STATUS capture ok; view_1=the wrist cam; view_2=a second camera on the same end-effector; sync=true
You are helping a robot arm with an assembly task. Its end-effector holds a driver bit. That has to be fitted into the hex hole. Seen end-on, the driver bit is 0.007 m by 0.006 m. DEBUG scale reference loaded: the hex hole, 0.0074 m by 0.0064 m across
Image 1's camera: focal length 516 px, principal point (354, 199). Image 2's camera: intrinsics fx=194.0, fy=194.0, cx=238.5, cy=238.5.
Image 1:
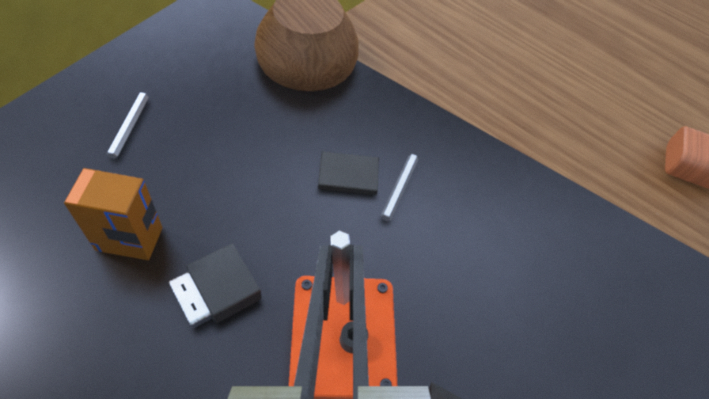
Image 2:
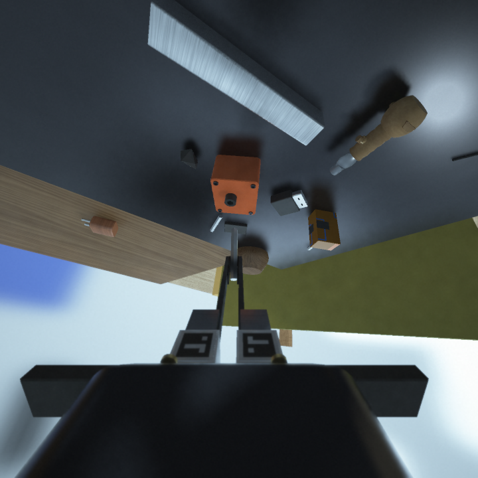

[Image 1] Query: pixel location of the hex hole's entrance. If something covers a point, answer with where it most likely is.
(354, 334)

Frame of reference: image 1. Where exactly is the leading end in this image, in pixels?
(343, 297)

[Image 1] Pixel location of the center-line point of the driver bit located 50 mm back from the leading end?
(340, 244)

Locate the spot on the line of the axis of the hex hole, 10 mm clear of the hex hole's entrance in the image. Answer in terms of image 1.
(357, 326)

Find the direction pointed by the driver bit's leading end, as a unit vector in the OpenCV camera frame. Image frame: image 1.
[0.00, 0.51, 0.86]

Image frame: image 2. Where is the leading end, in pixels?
(234, 229)

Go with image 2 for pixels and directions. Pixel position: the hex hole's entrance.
(230, 203)

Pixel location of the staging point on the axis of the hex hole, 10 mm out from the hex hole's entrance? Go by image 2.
(229, 210)

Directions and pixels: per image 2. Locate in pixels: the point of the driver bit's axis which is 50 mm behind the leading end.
(233, 276)

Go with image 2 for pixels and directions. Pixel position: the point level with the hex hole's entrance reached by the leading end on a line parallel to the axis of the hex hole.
(237, 206)

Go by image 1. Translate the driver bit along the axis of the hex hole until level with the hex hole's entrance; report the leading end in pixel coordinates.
(337, 322)

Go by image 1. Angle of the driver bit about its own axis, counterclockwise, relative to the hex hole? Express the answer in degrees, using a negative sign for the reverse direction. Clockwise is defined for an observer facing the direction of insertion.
6

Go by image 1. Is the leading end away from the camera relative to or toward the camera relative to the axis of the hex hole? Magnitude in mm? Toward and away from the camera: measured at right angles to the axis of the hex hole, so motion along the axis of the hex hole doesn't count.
Away, 3 mm

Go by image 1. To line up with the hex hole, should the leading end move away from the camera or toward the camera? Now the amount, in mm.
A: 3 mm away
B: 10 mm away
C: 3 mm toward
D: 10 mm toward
C

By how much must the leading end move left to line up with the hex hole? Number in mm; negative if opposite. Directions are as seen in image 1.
-9

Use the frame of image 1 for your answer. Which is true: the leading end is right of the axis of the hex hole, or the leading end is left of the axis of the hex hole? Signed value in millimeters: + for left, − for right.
9

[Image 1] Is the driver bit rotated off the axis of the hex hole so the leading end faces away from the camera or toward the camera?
Away

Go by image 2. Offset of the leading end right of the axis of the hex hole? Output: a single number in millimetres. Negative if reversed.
8

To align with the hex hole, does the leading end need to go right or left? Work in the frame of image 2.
Left

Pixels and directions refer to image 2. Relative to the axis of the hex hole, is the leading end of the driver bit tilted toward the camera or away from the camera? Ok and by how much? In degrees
Away, 4 degrees

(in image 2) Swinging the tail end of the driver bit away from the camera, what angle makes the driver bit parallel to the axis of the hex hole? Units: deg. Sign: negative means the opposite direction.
4
